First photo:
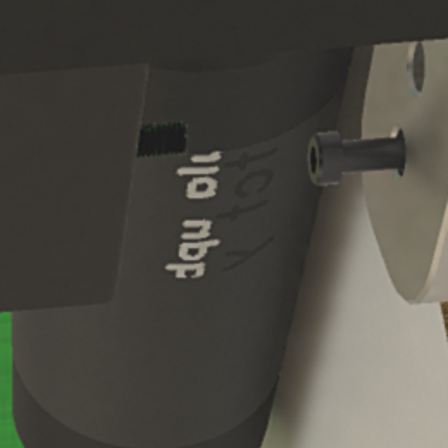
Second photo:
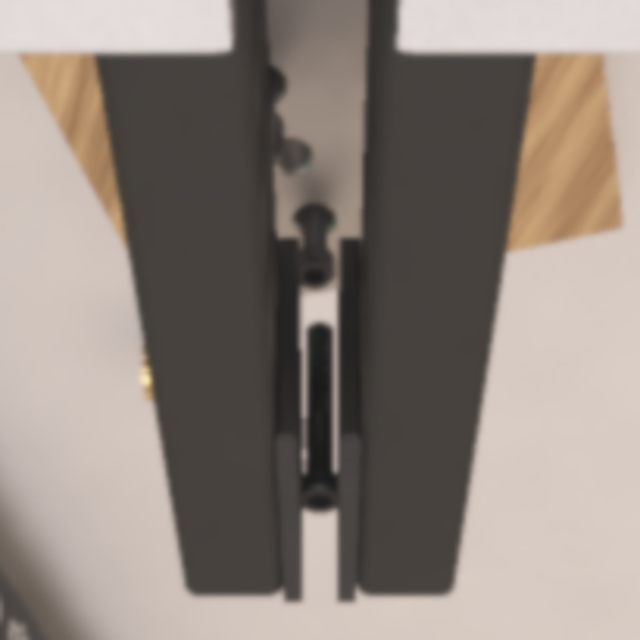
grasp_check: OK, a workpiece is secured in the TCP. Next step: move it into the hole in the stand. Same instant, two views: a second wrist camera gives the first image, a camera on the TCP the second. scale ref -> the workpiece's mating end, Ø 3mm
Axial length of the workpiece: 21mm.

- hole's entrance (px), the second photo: x=290, y=156
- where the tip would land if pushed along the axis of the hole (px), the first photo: x=414, y=118
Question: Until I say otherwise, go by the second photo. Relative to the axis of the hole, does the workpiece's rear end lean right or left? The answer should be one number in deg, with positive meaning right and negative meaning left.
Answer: 0
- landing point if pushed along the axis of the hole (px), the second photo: x=320, y=179
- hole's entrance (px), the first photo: x=415, y=67
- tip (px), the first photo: x=185, y=137
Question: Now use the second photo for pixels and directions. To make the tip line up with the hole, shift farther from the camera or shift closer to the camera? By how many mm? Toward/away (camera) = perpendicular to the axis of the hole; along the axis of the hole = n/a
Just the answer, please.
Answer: 2.9 mm closer
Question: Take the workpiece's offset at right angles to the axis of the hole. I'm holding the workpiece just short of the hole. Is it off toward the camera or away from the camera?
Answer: It's off away from the camera.
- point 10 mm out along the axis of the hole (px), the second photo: x=289, y=230
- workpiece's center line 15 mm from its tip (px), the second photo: x=319, y=452
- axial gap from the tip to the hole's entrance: 20.4 mm
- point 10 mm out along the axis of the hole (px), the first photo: x=302, y=76
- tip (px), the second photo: x=320, y=330
